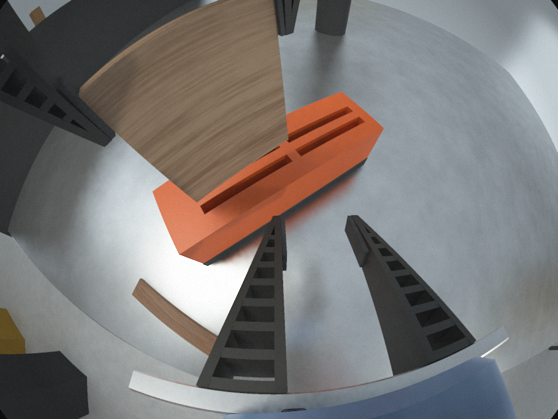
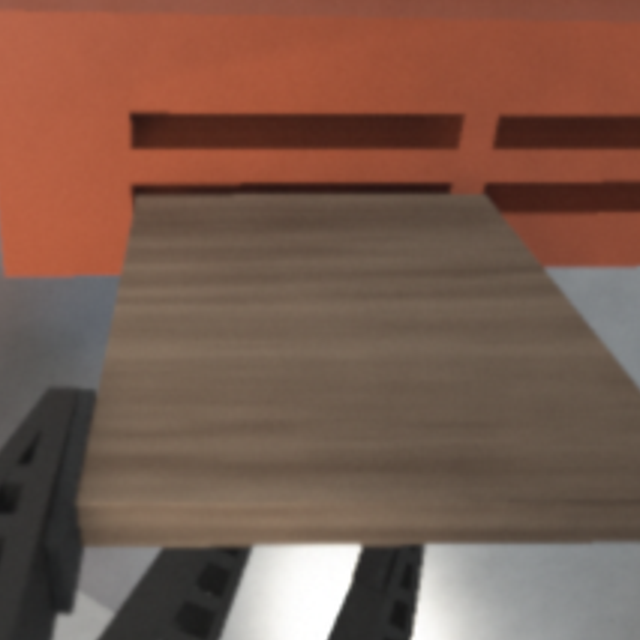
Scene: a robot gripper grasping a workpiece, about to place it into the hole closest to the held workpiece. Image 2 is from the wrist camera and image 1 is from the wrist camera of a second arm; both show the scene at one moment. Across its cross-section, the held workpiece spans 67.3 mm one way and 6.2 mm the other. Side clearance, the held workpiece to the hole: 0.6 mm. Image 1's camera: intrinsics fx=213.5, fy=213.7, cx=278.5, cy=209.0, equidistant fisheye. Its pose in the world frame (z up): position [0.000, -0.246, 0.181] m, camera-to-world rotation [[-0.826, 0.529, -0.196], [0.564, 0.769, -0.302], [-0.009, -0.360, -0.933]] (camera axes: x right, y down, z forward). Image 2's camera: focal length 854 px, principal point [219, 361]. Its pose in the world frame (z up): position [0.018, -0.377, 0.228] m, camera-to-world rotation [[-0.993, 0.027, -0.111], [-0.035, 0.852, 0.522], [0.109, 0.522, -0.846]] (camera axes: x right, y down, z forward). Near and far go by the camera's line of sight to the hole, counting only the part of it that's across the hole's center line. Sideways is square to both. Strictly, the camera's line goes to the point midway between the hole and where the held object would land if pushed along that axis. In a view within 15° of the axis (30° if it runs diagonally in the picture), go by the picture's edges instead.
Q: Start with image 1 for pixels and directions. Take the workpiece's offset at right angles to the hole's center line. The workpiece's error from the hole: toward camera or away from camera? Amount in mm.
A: Away from camera, 3.5 mm.
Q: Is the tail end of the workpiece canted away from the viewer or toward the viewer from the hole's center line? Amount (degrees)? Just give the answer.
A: 1° toward
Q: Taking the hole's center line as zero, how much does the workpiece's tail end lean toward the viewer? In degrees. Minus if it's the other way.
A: 1
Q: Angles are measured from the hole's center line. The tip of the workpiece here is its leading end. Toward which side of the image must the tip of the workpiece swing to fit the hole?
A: Left
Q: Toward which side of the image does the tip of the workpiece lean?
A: Right
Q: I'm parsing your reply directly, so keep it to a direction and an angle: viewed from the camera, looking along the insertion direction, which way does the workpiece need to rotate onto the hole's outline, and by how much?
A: clockwise 2°
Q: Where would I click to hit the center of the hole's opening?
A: [246, 182]
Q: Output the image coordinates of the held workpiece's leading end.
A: [240, 166]
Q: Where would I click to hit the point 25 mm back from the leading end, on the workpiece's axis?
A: [228, 141]
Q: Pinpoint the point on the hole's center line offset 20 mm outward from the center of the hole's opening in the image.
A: [241, 165]
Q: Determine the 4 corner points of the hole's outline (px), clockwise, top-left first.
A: [199, 205], [286, 154], [292, 161], [204, 214]
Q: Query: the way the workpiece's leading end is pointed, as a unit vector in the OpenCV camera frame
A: [0.09, 0.31, 0.95]
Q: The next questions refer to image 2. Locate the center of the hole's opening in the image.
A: [293, 199]
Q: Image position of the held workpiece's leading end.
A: [310, 209]
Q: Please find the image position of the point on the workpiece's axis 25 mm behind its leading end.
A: [325, 263]
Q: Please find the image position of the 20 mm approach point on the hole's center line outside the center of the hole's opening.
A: [312, 236]
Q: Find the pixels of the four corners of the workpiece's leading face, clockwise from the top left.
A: [136, 194], [484, 194], [479, 224], [137, 224]
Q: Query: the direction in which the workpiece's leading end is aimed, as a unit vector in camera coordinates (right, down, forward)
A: [-0.01, -0.52, 0.85]
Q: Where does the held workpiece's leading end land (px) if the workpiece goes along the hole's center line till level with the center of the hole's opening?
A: [295, 183]
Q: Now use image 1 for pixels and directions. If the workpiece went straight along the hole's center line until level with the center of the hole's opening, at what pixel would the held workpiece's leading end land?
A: [244, 178]
